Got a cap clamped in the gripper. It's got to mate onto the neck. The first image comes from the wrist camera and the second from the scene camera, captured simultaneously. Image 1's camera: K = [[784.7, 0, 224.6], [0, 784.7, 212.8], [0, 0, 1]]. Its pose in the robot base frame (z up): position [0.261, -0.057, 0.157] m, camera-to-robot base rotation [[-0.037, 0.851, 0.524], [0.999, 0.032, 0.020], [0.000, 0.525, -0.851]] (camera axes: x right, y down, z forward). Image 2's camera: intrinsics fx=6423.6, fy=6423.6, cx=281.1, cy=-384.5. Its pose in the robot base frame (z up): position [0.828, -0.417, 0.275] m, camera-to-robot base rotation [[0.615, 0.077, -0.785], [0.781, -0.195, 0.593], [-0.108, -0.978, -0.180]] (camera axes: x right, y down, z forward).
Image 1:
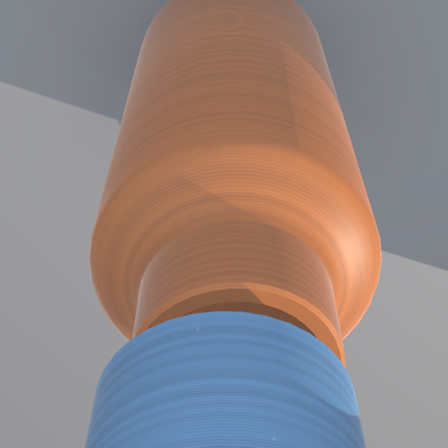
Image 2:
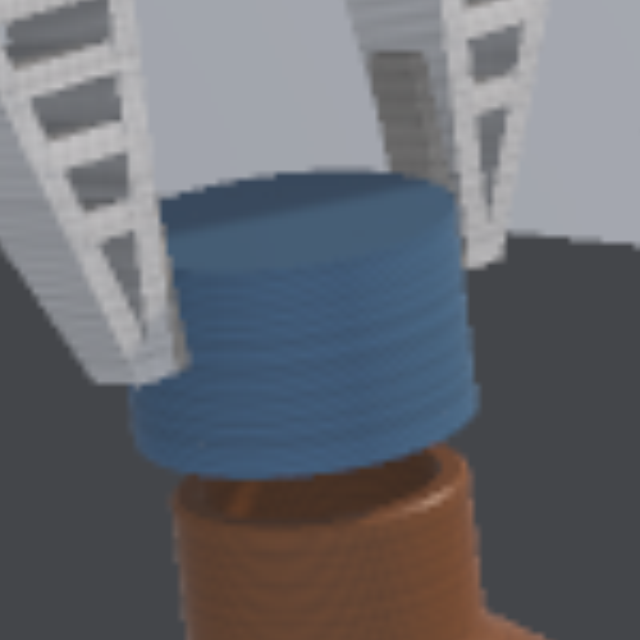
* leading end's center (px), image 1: [225, 411]
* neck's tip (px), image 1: [237, 372]
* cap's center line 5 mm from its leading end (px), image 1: [225, 441]
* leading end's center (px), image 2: [305, 423]
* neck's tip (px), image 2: [318, 478]
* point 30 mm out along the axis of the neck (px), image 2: [286, 188]
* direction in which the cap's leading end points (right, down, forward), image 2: [0.11, 0.98, 0.18]
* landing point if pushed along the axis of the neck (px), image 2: [312, 485]
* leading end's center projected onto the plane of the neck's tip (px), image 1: [225, 377]

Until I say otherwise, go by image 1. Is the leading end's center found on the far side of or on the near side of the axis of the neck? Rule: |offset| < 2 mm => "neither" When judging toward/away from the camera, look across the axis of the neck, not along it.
neither

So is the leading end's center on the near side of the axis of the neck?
no

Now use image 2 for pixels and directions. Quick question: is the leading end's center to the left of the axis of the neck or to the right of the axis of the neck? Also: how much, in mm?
left, 0.7 mm
